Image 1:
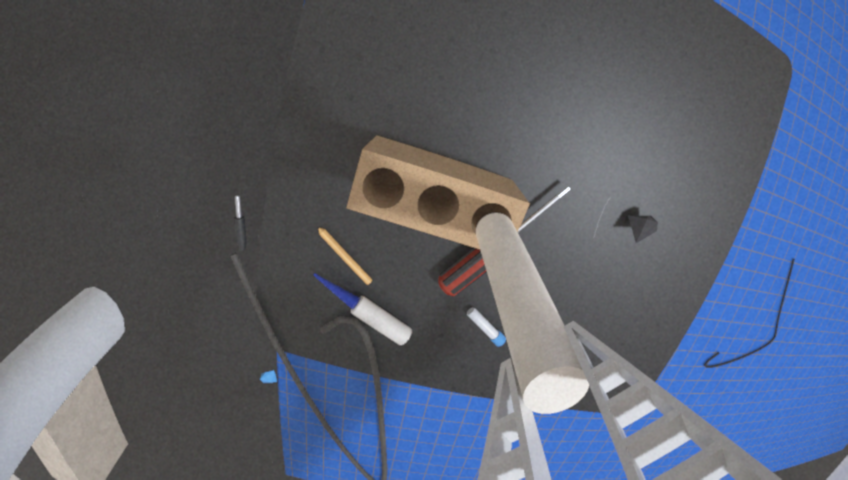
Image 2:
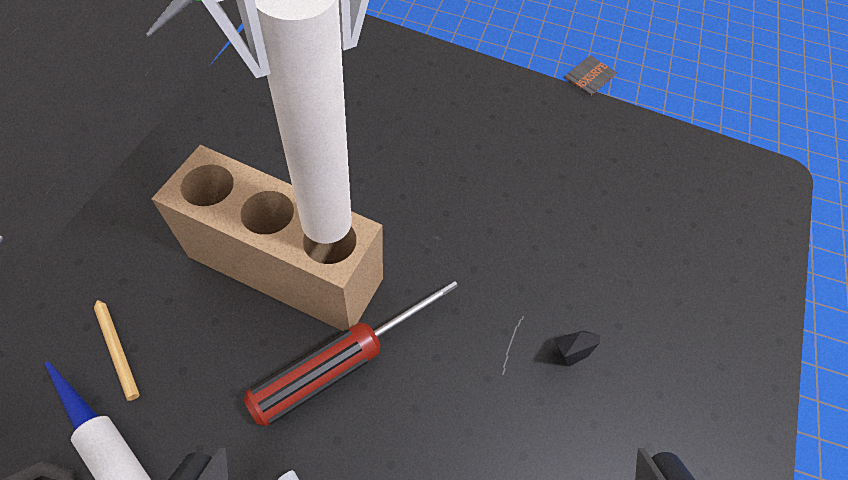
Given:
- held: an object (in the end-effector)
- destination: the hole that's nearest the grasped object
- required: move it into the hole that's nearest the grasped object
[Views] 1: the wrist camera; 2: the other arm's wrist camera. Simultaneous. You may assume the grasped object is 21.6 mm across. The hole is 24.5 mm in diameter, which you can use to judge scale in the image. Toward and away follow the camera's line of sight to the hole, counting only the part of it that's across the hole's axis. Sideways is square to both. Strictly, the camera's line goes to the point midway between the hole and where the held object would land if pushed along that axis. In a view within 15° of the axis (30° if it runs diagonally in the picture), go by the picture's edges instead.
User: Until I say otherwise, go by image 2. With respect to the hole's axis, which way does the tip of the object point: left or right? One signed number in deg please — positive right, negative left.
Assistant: -1
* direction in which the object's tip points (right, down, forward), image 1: [-0.04, -0.43, 0.90]
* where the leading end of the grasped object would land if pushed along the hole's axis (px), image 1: [491, 221]
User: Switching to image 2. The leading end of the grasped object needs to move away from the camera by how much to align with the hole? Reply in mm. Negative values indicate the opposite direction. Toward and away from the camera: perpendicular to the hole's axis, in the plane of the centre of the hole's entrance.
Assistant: -0.7
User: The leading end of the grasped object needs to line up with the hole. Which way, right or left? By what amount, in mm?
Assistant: 0.0 mm
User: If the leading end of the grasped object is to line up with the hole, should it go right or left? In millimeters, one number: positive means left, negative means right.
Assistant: 0.0
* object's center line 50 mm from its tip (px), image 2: [317, 156]
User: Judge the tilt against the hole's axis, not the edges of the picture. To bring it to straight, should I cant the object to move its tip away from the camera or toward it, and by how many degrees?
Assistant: Tip toward the camera, 4°
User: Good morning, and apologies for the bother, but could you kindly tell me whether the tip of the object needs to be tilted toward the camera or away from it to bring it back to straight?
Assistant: Toward
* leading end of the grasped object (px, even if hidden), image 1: [494, 230]
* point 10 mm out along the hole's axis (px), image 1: [493, 228]
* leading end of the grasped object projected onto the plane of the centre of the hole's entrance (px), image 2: [329, 239]
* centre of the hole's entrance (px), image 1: [491, 222]
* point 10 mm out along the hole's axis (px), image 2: [327, 229]
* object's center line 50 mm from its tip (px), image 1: [513, 276]
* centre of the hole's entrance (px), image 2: [329, 240]
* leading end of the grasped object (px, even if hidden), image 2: [326, 222]
